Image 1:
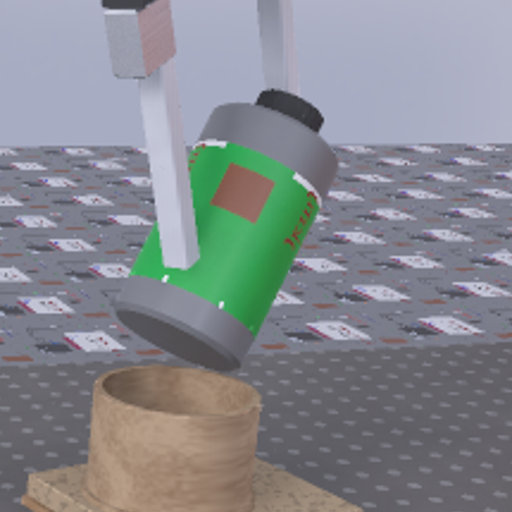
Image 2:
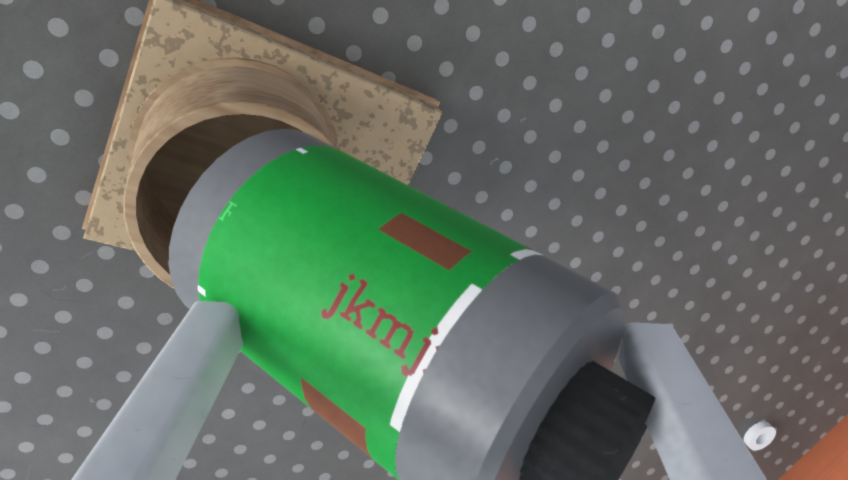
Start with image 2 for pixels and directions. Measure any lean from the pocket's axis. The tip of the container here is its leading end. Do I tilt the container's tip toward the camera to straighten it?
No.
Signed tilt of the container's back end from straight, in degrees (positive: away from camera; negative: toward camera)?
+10°
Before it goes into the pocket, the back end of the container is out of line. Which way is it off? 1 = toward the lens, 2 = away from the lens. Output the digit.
2
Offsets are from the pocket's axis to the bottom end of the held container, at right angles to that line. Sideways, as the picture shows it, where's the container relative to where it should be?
Too far right
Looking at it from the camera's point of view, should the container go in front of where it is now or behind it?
behind
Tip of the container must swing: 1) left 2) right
2
